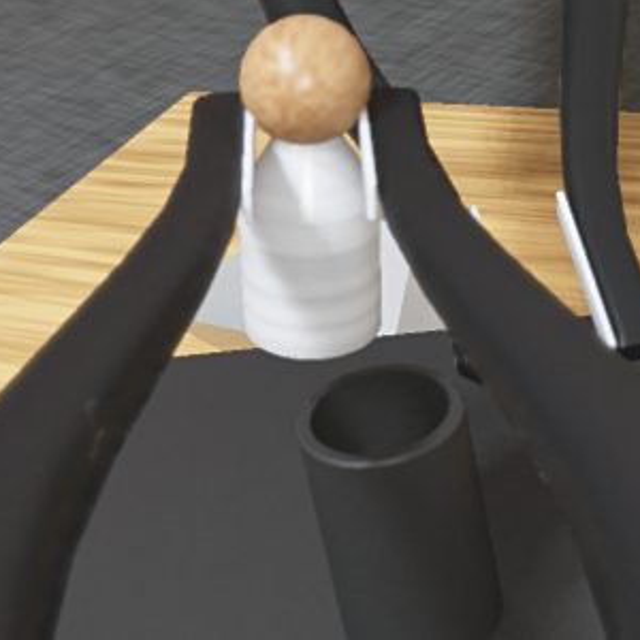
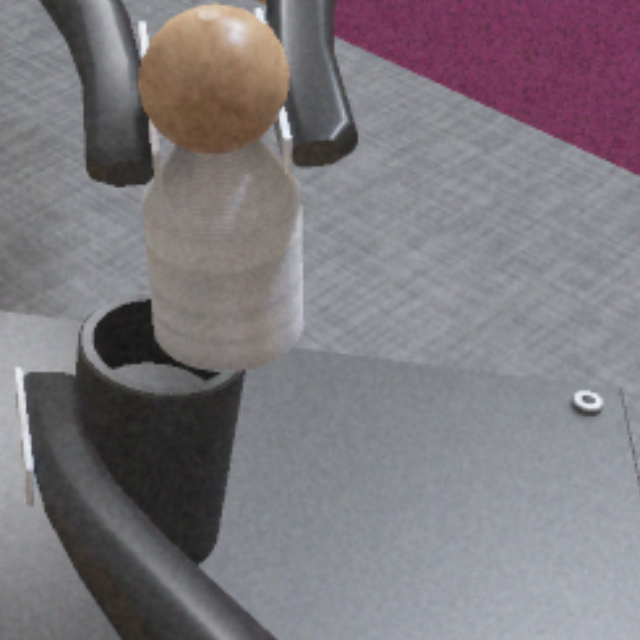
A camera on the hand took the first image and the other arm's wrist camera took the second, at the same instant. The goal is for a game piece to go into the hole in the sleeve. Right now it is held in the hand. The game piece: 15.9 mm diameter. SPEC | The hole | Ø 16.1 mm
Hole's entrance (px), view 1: (379, 410)
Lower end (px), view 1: (313, 325)
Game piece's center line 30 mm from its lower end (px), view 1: (305, 85)
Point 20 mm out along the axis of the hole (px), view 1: (346, 258)
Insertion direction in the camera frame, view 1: [0.20, 0.91, 0.37]
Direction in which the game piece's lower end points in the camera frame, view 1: [0.03, 0.93, 0.37]
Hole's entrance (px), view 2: (163, 342)
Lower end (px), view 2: (228, 327)
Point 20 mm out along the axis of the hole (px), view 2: (180, 196)
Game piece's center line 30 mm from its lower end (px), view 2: (213, 85)
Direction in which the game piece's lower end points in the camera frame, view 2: [0.15, 0.77, 0.62]
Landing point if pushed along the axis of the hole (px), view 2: (219, 384)
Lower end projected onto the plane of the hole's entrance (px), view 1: (327, 384)

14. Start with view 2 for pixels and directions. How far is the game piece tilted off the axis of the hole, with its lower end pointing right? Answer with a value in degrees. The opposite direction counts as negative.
9

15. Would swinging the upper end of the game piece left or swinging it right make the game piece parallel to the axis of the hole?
Right

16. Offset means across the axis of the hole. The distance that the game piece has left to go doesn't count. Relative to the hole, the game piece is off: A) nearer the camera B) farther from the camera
A

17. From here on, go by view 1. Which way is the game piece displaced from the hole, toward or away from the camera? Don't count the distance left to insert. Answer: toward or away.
away

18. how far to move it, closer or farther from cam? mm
closer, 7.7 mm
